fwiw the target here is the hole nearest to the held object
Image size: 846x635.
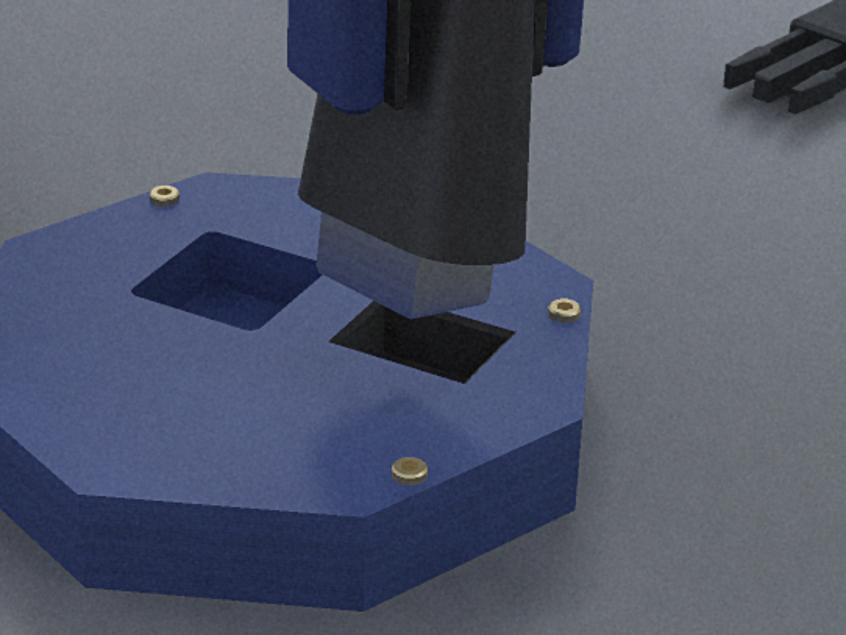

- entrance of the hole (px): (422, 336)
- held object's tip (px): (401, 288)
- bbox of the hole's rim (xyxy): [336, 296, 508, 379]
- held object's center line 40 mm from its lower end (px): (431, 31)
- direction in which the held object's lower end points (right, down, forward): [-0.10, 0.90, 0.42]
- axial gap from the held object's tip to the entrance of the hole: 16.0 mm
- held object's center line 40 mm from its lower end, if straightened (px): (406, 47)
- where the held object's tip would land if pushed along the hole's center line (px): (399, 376)
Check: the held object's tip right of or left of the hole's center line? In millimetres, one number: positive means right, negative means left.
-3.6
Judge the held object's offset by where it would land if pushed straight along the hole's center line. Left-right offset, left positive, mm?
3.6 mm
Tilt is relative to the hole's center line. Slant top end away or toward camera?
toward
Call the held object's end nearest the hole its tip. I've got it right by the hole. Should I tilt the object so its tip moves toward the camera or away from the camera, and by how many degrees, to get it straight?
Tip away from the camera, 11°
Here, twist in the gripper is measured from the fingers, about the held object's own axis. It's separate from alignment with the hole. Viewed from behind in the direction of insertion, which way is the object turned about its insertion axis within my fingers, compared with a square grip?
Anticlockwise
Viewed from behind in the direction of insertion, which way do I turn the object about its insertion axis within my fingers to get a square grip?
Clockwise
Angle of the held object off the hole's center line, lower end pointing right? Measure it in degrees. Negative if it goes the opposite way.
-5
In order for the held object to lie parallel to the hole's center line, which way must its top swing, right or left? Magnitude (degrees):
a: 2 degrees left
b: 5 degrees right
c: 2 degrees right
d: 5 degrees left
d
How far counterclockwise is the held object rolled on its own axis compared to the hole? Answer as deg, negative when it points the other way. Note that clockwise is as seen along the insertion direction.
-21
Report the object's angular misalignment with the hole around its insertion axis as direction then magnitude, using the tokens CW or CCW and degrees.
CW 21
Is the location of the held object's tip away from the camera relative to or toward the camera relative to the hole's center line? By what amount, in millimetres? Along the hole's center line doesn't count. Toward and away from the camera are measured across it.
toward, 12.0 mm
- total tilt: 12 degrees
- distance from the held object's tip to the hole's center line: 12.5 mm
